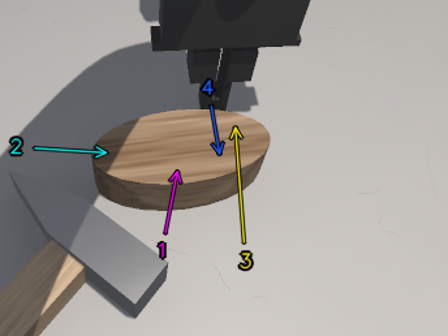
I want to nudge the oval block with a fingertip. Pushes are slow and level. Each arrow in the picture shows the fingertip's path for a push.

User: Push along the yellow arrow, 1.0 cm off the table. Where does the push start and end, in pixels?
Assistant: From [244, 242] to [235, 127]

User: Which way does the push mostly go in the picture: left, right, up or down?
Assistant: up

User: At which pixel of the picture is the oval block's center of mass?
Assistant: [179, 159]

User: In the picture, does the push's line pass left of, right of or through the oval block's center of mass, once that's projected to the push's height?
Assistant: Right of it

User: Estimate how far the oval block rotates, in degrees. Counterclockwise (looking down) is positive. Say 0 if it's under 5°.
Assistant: 44
